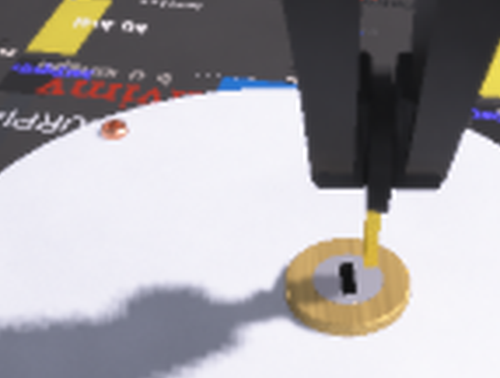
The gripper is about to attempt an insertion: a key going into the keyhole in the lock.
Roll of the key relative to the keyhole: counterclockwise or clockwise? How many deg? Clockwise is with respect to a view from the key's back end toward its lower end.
Hard to tell from this view: somewhere between 10.0° clockwise and 18.0° counterclockwise. A closer look or another angle would help.
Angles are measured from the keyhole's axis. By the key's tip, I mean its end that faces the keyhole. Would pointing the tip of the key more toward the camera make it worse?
No
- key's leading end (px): (369, 254)
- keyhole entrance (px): (347, 278)
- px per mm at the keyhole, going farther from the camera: 3.3
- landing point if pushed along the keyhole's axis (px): (367, 282)
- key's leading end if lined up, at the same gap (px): (348, 251)
